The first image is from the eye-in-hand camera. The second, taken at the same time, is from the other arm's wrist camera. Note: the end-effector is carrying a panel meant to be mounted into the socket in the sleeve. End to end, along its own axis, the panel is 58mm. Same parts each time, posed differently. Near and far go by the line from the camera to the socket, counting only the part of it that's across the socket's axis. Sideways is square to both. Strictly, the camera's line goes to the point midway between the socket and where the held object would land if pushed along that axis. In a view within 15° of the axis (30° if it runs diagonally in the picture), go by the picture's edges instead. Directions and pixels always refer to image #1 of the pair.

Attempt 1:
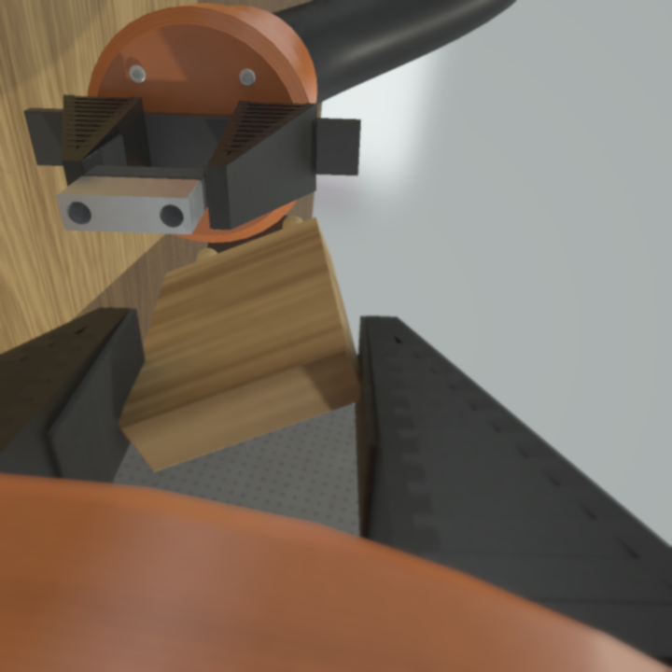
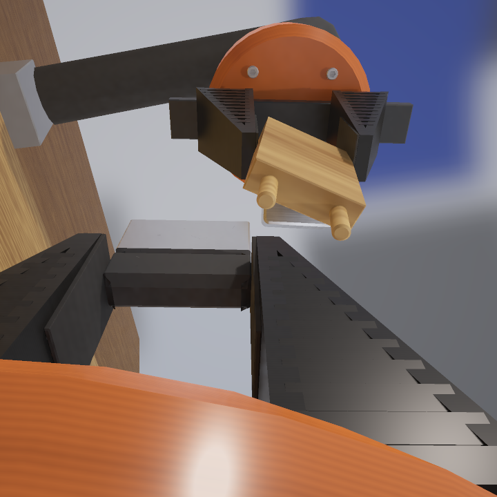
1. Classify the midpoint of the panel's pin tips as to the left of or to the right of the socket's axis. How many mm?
24.9 mm right
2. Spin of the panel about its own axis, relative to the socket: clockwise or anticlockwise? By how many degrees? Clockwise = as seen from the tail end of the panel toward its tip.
21° anticlockwise
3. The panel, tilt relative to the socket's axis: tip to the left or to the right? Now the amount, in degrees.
6° left
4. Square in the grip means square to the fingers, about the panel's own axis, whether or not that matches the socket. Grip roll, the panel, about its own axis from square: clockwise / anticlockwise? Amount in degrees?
21° anticlockwise
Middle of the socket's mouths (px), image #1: (125, 214)
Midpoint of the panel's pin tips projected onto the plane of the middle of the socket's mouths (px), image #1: (251, 238)

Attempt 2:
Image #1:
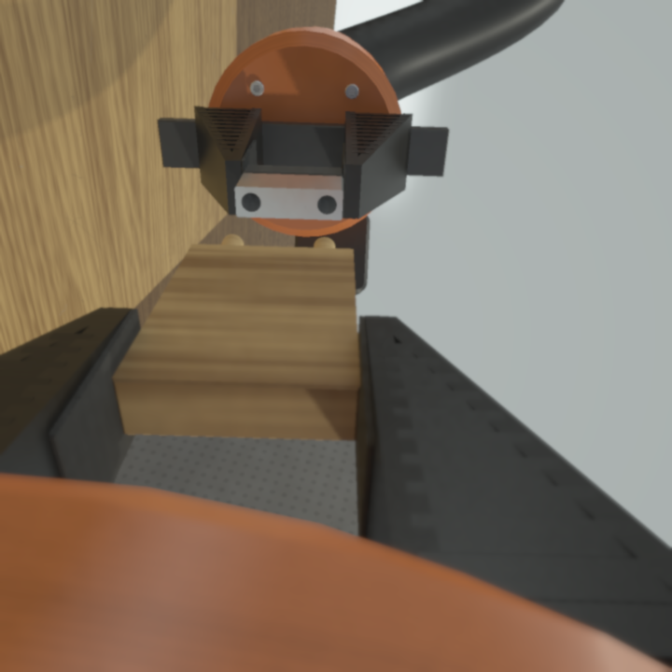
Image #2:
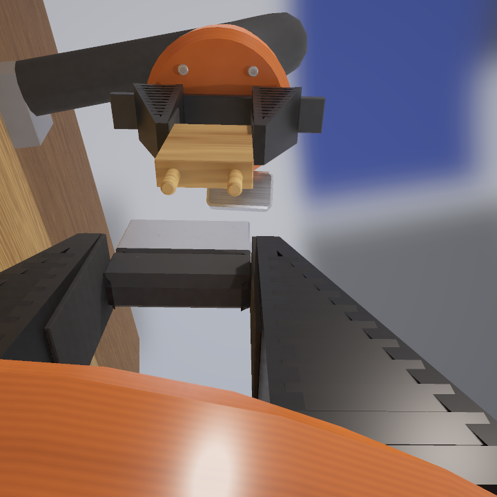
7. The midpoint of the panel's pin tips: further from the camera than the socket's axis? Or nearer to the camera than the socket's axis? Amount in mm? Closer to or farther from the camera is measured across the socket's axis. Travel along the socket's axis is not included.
0.0 mm
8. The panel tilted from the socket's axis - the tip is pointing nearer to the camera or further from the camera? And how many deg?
0°
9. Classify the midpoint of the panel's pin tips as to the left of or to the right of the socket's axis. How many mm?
0.0 mm
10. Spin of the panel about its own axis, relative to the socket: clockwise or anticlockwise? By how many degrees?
0°
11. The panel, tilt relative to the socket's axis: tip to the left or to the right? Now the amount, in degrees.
0°
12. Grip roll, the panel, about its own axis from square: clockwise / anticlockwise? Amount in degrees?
0°
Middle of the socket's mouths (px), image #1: (289, 203)
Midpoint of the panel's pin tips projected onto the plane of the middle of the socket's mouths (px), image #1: (289, 203)

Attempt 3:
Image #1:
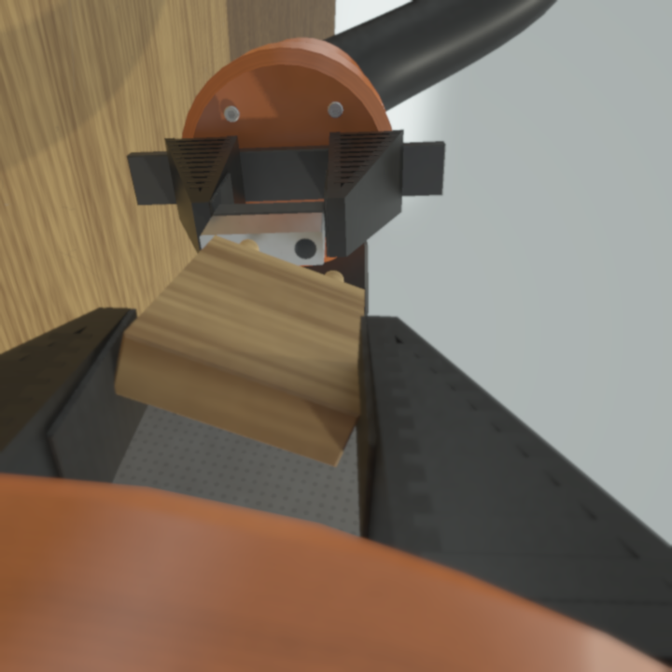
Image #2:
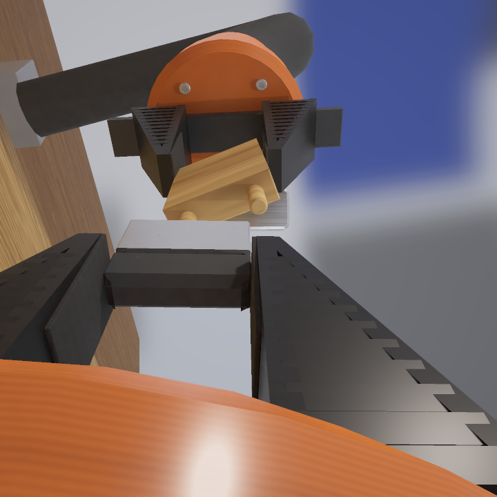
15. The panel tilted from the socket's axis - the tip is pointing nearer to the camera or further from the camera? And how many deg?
5° further
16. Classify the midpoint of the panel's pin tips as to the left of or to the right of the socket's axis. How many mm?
7.1 mm right
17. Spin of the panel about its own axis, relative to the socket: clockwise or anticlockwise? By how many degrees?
22° clockwise
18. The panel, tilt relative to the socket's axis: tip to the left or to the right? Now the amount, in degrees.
4° right
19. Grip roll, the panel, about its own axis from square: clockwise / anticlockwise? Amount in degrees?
18° clockwise
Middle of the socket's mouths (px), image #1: (262, 250)
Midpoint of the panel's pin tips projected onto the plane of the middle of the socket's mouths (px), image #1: (293, 253)

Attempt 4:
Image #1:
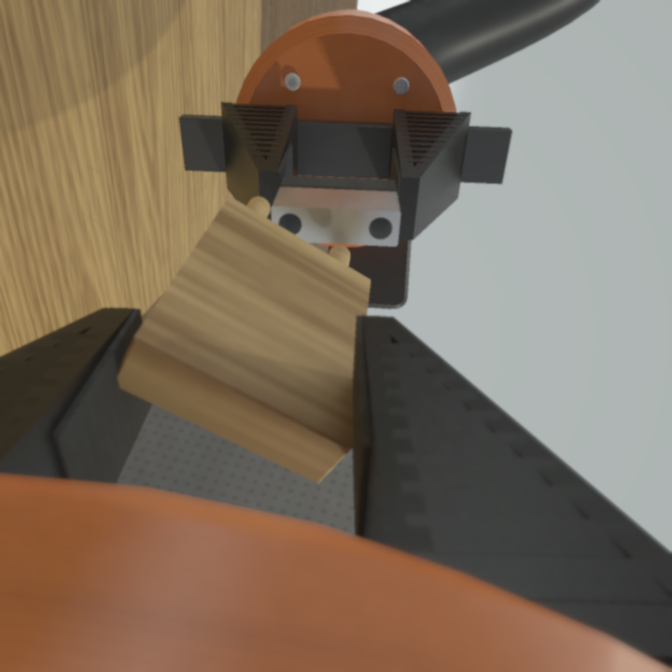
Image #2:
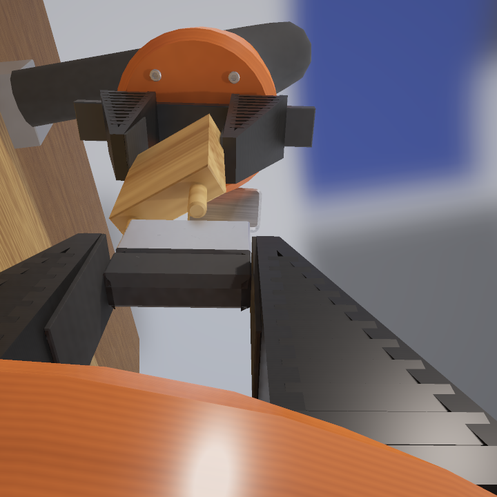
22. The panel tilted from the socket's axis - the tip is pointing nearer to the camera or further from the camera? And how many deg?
4° nearer
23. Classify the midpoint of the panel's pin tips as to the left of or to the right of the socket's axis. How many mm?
7.3 mm left
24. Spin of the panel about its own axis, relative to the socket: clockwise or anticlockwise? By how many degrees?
30° clockwise
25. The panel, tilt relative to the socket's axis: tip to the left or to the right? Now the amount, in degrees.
3° right
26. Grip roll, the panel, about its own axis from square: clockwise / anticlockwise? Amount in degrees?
29° clockwise
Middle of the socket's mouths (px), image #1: (335, 226)
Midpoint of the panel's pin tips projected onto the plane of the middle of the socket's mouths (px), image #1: (301, 224)
